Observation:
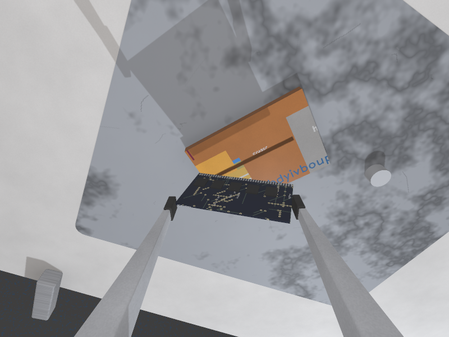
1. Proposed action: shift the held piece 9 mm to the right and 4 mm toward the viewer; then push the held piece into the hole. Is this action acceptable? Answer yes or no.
No. Tilt the held piece's back end 17° to the right and 8° away from the viewer, pivoting on its leading end. Turn it 27° anticlockwise, as seen from its back end. Then make that move, and push it straight in.

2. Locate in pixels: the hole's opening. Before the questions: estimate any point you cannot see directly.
x=250, y=159

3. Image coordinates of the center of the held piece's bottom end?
x=243, y=179

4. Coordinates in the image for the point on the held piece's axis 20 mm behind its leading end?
x=238, y=191

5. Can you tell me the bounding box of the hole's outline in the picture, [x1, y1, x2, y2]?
[210, 136, 294, 179]

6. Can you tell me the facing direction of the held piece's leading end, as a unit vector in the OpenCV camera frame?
[0.28, -0.45, 0.85]

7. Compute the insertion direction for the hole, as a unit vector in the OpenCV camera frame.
[-0.03, -0.52, 0.85]
